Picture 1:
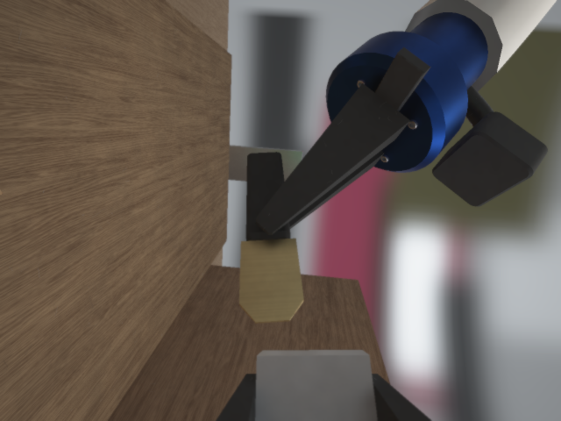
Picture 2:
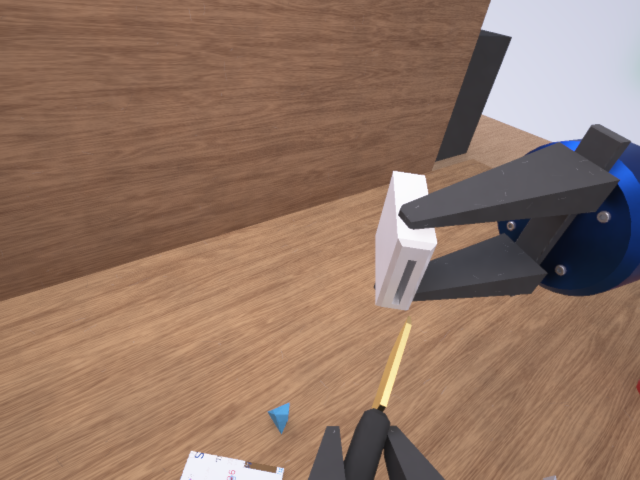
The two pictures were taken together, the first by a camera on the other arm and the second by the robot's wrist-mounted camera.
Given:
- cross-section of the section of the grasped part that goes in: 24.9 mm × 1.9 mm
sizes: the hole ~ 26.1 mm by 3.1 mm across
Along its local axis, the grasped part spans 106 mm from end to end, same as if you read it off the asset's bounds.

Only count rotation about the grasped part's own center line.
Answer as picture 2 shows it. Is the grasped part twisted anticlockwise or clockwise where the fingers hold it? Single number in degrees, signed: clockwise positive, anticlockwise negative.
8
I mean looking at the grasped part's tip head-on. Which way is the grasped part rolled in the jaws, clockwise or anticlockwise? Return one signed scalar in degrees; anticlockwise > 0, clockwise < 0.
8
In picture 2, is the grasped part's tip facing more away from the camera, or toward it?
Away
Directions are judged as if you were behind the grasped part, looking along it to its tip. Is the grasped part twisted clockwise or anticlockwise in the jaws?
Clockwise
